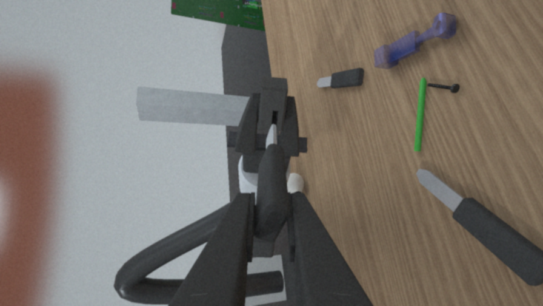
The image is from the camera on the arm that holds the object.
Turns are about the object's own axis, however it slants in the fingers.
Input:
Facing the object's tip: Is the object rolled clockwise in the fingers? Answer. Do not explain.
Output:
No
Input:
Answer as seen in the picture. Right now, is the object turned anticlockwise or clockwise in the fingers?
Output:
Clockwise
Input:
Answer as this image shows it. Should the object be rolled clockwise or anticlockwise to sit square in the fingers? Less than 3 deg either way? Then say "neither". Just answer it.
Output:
Anticlockwise
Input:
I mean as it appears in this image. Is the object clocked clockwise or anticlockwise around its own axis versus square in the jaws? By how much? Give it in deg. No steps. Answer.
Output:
Clockwise, 22 deg
